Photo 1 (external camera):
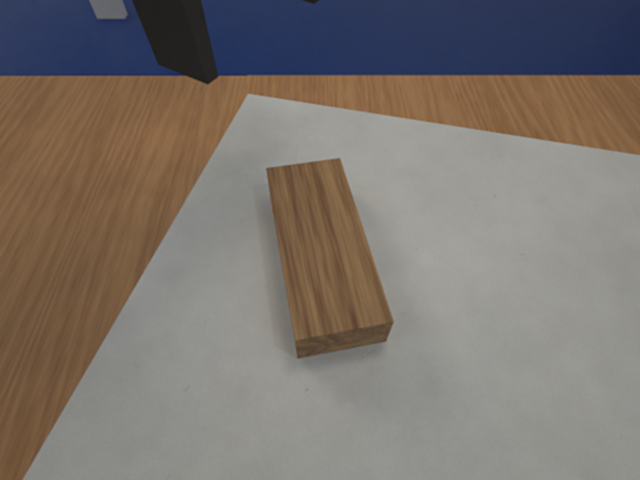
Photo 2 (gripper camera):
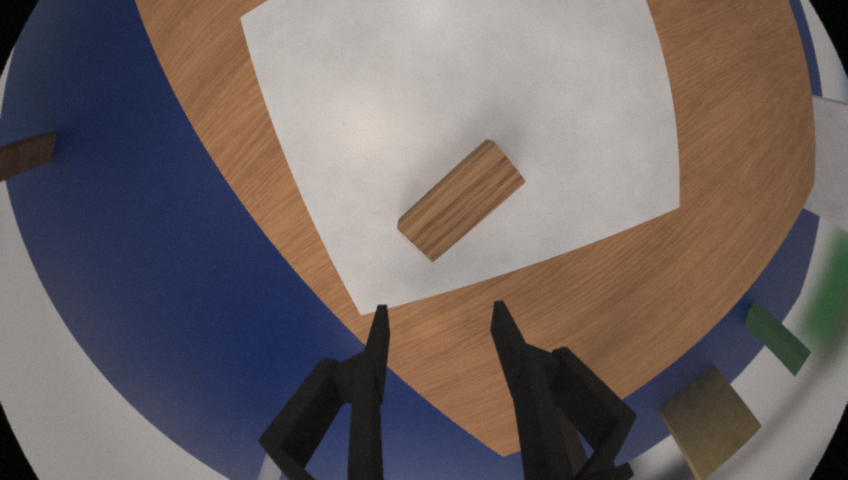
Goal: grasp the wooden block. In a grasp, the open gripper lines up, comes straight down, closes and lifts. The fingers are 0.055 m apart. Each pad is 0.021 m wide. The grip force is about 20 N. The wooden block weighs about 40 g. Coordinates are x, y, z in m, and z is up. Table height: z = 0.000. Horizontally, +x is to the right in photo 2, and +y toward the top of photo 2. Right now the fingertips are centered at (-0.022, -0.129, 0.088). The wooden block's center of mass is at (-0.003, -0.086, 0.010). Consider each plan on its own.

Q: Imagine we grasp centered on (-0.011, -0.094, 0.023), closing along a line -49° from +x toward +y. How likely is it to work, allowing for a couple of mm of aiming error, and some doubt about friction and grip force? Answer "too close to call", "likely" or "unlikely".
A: unlikely

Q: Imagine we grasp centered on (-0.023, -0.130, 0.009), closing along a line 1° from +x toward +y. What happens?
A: It slips out as the fingers close.

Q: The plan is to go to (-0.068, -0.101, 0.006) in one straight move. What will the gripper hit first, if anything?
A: The wooden block

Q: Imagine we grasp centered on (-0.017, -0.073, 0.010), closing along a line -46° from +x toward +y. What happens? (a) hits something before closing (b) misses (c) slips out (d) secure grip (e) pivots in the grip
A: a

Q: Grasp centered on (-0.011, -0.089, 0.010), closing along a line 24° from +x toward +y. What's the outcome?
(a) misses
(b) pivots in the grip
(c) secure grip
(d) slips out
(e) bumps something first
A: e

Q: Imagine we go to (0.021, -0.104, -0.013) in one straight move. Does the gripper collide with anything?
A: Yes

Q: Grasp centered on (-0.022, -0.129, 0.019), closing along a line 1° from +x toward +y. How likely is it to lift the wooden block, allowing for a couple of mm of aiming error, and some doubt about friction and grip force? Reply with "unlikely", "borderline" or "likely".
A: unlikely

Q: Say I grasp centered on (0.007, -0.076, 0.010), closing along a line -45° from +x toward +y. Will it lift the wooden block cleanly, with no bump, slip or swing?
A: Yes

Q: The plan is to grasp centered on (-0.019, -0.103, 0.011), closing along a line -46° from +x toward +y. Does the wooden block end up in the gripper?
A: Yes.

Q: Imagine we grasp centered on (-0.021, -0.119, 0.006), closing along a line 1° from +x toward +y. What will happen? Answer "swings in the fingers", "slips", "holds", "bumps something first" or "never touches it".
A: slips

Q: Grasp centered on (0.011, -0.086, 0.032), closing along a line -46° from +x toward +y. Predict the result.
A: The fingers miss it, and close on air.

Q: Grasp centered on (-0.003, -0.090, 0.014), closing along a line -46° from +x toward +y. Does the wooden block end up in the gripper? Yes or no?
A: Yes

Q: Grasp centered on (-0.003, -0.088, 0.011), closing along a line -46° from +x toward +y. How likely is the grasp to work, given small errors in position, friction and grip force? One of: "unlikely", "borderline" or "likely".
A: likely

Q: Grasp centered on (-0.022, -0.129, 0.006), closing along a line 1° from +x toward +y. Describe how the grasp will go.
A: It slips out as the fingers close.
